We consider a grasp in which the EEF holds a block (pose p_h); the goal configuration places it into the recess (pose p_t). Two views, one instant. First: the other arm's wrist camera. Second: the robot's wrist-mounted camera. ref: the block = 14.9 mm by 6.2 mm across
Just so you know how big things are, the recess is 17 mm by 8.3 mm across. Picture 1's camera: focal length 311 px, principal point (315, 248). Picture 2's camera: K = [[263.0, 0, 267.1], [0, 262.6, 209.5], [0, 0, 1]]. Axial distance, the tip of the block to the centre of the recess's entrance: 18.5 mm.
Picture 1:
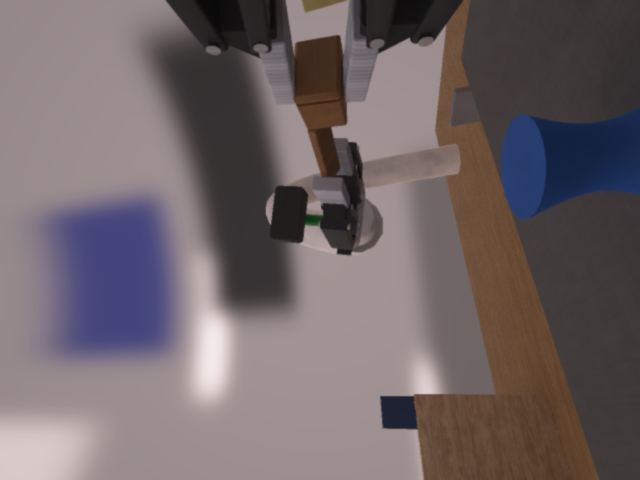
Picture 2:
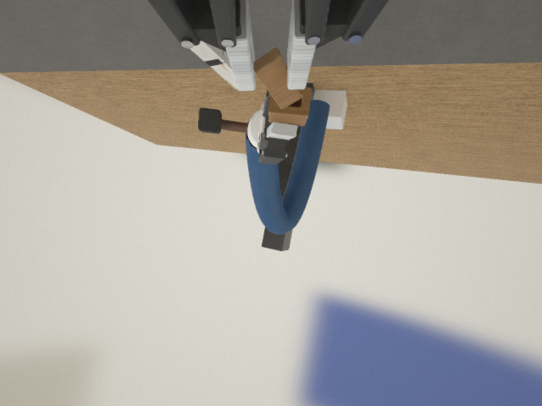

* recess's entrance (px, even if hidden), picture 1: (326, 100)
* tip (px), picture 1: (317, 122)
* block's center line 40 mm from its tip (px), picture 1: (330, 171)
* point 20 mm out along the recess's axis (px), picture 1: (333, 122)
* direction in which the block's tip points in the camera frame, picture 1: [-0.22, -0.47, -0.86]
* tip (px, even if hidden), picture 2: (289, 100)
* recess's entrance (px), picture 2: (289, 99)
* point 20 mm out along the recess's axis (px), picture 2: (291, 86)
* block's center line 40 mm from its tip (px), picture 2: (268, 63)
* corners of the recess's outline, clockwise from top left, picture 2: (278, 92), (302, 95), (301, 106), (277, 104)
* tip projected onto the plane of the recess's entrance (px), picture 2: (288, 111)
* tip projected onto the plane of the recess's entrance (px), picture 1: (310, 103)
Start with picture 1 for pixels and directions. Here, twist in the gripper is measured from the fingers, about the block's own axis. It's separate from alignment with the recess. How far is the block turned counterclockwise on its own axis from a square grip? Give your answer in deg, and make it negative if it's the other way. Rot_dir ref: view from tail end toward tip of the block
+21
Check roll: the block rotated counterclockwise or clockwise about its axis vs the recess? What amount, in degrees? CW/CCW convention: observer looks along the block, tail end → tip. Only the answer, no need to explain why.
counterclockwise, 29°
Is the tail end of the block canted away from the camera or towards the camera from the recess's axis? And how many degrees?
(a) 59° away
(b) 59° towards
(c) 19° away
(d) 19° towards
d
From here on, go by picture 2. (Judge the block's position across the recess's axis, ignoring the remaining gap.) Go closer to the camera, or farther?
Farther.
